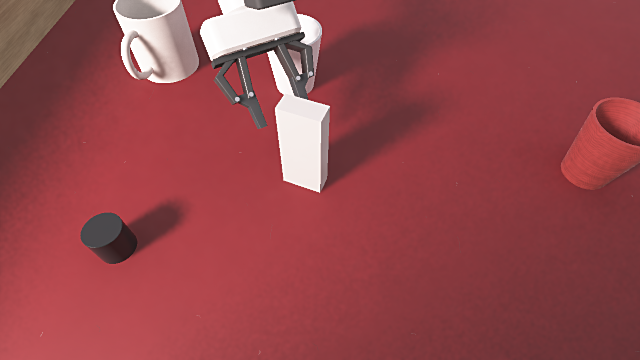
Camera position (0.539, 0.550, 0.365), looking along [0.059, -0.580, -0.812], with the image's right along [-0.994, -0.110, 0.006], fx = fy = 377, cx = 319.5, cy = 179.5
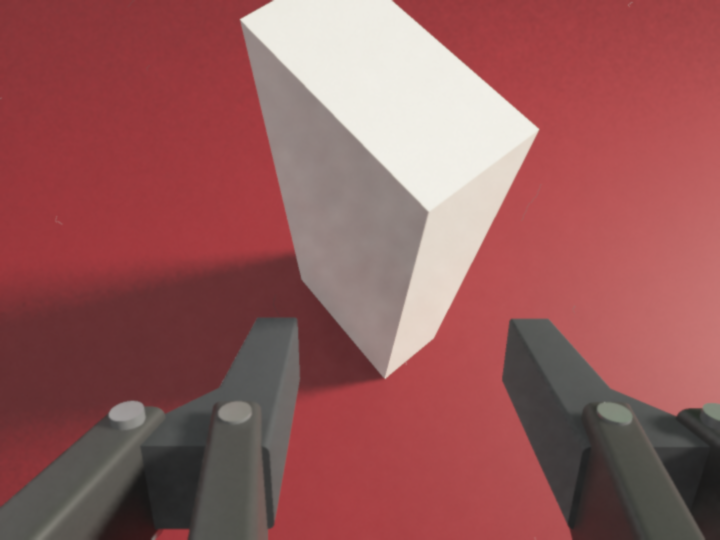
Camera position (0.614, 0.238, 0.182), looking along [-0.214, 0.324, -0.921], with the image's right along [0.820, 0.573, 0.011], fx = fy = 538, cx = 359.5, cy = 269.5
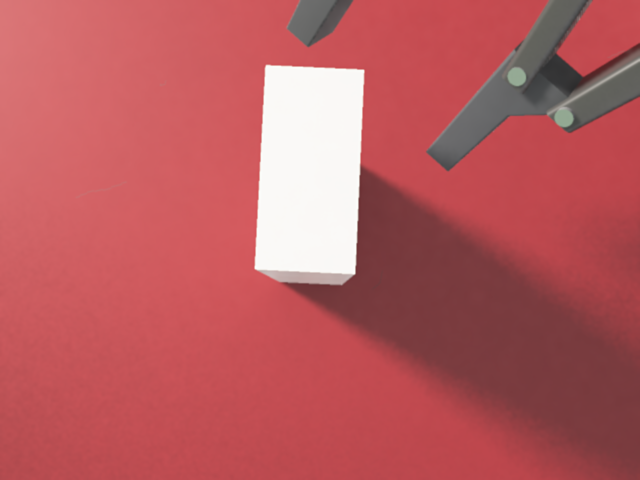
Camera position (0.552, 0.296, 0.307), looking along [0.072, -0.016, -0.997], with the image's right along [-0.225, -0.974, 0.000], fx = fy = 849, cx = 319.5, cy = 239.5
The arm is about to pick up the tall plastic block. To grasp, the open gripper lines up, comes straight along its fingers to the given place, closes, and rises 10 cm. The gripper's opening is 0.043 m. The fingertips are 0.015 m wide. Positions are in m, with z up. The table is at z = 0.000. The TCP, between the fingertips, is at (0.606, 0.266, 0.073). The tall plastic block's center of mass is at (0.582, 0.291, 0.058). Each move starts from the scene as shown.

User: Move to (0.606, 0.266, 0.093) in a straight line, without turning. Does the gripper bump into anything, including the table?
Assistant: No

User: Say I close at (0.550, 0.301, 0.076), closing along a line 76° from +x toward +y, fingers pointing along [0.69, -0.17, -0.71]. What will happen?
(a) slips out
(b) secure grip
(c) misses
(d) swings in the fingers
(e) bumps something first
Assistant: c

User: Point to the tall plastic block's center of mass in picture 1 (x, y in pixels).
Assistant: (304, 147)

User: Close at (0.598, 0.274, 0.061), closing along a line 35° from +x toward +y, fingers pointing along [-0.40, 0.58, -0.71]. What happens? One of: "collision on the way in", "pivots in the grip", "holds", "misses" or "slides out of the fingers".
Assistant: slides out of the fingers

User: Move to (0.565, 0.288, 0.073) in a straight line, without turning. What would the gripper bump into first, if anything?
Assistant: The tall plastic block

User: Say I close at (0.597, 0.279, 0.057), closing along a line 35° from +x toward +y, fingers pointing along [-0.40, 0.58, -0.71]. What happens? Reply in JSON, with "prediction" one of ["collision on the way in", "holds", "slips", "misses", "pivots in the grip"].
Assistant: {"prediction": "slips"}

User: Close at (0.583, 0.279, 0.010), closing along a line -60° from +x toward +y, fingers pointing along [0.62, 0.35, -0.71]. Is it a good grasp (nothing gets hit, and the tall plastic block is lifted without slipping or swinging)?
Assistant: No.

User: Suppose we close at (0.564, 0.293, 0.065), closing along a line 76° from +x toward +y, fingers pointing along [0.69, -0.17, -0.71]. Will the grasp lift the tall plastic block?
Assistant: Yes

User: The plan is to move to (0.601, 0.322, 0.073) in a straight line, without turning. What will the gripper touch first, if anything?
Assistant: The tall plastic block

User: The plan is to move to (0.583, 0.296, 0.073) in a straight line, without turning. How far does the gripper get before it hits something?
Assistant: About 0.033 m

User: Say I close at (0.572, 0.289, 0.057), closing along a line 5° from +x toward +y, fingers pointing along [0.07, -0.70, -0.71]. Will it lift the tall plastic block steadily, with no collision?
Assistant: No

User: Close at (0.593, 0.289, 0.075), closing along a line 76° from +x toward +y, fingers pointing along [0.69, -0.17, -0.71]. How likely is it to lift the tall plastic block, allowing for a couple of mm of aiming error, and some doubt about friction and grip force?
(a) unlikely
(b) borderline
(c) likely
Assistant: c

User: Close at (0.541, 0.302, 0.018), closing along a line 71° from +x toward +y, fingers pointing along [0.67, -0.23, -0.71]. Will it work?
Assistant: No

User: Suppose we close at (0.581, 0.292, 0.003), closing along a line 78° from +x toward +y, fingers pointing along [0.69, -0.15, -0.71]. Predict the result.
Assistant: A finger hits the table on the way in.
